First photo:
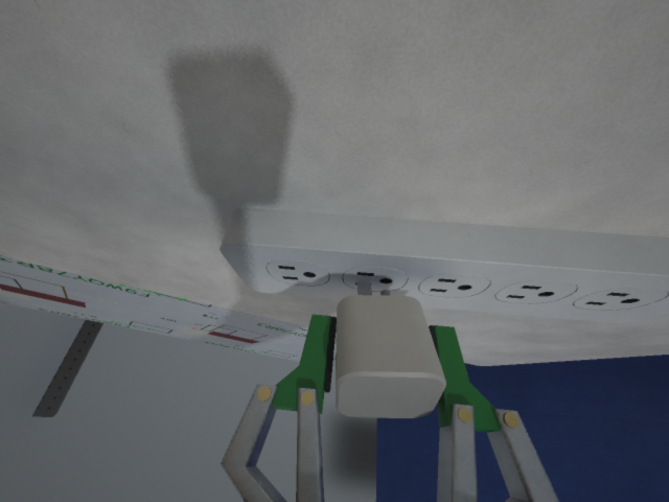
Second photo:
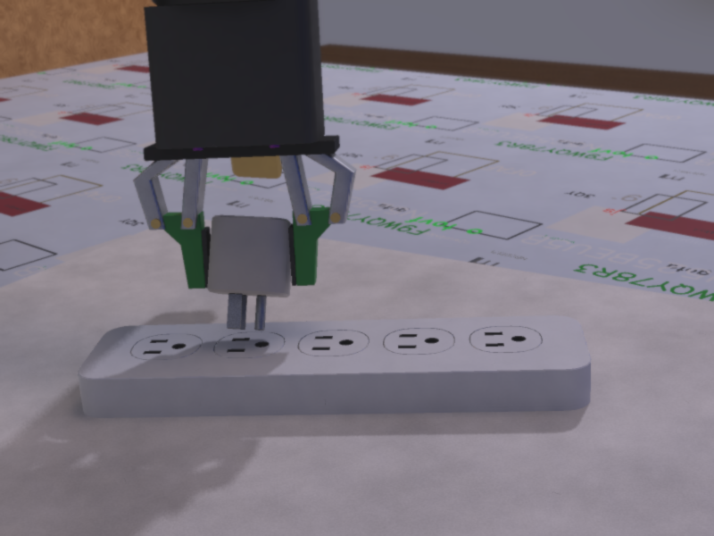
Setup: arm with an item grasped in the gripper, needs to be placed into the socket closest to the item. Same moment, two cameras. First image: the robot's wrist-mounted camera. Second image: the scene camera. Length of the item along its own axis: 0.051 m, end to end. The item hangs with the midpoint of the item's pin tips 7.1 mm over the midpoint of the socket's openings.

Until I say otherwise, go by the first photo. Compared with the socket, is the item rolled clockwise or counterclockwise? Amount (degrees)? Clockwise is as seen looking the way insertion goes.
0.0 deg
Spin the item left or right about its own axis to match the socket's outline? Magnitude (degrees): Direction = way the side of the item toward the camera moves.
0.0 deg
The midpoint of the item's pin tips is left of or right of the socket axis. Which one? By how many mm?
left, 0.5 mm
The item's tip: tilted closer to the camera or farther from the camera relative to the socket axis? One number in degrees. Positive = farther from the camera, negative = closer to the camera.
+23.4
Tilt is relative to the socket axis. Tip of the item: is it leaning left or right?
Left.
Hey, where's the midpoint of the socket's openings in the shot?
(374, 280)
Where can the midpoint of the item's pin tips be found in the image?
(373, 292)
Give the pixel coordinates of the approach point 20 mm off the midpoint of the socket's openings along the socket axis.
(373, 318)
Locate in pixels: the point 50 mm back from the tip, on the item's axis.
(387, 395)
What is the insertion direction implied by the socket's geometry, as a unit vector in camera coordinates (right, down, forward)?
[0.09, -0.86, 0.49]
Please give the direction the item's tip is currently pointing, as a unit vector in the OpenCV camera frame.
[0.01, -0.59, 0.81]
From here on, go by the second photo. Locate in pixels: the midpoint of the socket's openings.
(249, 344)
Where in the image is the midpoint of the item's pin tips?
(247, 329)
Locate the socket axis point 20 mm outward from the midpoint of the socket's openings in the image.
(245, 304)
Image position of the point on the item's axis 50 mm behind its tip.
(253, 222)
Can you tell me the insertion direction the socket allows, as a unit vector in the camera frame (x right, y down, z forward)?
[0.06, 0.94, 0.34]
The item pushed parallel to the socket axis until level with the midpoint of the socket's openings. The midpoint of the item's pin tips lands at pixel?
(248, 343)
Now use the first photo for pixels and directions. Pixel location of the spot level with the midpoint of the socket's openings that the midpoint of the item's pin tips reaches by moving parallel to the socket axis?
(373, 279)
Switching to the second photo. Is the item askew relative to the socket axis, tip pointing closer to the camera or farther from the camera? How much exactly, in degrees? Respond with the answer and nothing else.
closer, 22.7 deg
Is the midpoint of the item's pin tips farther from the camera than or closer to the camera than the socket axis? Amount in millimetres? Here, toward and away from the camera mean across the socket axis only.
farther, 1.2 mm
